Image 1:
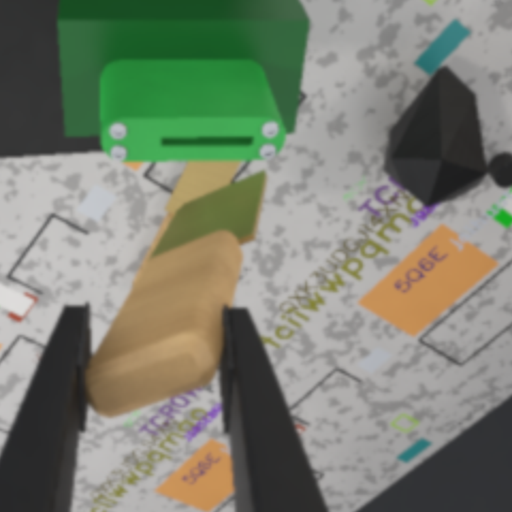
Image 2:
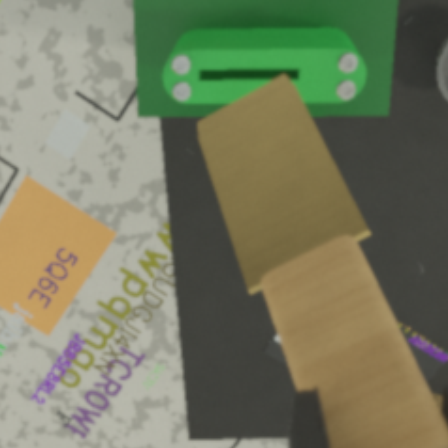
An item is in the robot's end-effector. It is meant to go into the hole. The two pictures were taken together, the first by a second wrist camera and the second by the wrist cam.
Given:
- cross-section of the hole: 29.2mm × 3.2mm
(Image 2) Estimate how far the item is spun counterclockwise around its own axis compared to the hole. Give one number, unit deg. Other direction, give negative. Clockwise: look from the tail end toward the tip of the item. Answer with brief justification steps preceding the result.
Across its tip, its midline runs from (199, 122) to (283, 75)
Matched to the hole, that would run from (194, 103) to (287, 95)
So it's rolled about 27° counterclockwise
So: 27

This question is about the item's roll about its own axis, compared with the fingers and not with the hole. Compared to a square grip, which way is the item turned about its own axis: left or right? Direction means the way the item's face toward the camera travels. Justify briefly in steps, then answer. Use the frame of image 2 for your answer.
Across its tip, its midline runs from (199, 122) to (283, 75)
Square in the fingers, that would run from (194, 104) to (287, 94)
So it's rolled about 26° left
So: Left

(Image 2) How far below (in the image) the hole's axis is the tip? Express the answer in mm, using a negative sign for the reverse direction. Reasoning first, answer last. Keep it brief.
Tip at (240, 99), hole at (248, 74)
Gap along the axis ≈ 29.7 mm
Pushed straight in, it lands at (242, 78)
Its miss has a component of 3.8 px down in the image
Scale that way ≈ 3.56 px/mm
Offset = 3.8 / 3.56 = 1.1 mm
So: 1.1

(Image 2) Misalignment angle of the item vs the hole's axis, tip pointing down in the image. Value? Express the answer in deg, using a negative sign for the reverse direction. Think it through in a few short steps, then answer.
Tip at (240, 99)
50 mm back along its center line: (287, 211)
If it were straight, that would be at (236, 148)
The difference has a component of 66.5 px down in the image
At about 4.52 px/mm, that's 66.5 / 4.52 = 14.7 mm
Its tail end leans asin(14.7 / 50) = 17° that way, so its tip points up in the image
So: -17

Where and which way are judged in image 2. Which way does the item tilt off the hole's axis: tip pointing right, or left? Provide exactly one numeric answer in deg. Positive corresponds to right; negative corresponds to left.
-13

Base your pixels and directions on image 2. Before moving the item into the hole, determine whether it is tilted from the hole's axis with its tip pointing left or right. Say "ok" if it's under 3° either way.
Left
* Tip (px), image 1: (224, 187)
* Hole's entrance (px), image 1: (207, 141)
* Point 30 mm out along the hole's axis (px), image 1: (217, 191)
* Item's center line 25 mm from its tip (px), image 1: (215, 209)
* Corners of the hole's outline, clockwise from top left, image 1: (161, 137), (253, 136), (252, 145), (161, 146)
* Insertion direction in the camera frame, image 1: [-0.06, -0.67, 0.74]
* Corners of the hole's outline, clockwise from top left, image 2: (198, 69), (299, 68), (299, 79), (198, 80)
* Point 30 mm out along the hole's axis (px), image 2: (247, 95)
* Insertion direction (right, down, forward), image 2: [0.08, -0.46, 0.89]
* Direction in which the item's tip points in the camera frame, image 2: [-0.15, -0.69, 0.70]
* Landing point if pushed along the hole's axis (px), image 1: (213, 138)
